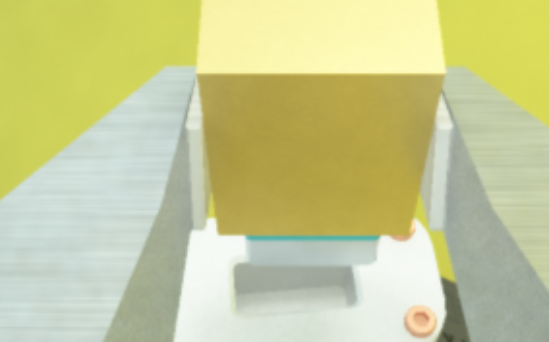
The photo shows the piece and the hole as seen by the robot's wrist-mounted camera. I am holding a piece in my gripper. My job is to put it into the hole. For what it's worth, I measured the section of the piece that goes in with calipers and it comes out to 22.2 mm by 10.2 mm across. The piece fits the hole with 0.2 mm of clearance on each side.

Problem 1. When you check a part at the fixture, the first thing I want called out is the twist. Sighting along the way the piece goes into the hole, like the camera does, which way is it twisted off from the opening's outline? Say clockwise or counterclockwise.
clockwise

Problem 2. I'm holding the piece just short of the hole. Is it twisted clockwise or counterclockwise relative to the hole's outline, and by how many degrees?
Clockwise, 6.4 degrees.

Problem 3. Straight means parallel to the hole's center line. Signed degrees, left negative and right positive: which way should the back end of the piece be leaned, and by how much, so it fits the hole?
+2.1°

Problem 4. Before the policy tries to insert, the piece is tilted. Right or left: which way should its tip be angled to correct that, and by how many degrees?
Left, 2.1 degrees

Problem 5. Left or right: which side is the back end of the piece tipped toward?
Left

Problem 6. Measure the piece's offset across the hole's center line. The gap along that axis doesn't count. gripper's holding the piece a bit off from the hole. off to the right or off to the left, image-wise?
to the right

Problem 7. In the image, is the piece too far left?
No
